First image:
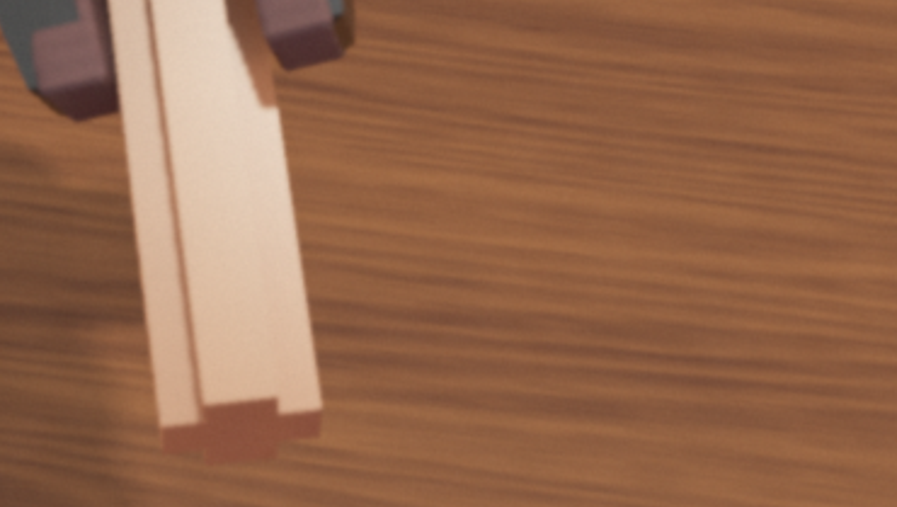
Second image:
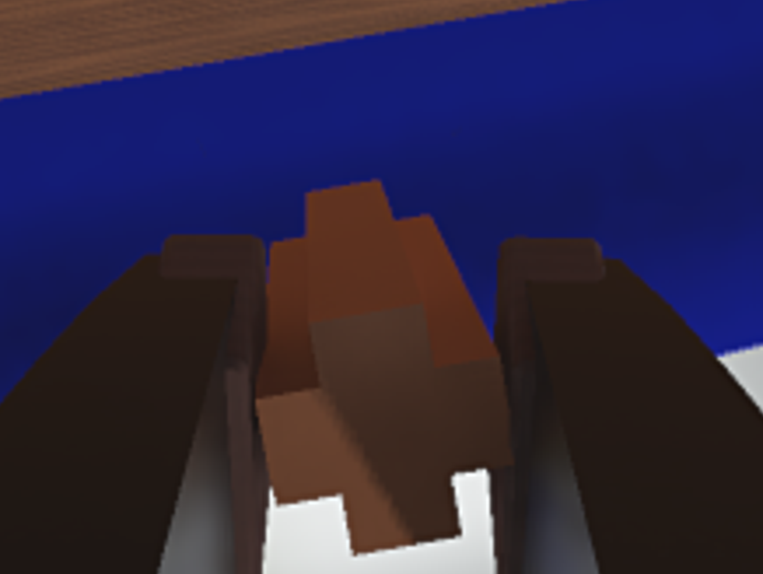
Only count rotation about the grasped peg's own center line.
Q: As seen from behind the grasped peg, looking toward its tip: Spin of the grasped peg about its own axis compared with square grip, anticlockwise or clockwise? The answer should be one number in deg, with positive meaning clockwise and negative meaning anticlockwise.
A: -10
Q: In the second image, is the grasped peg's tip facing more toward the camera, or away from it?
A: away
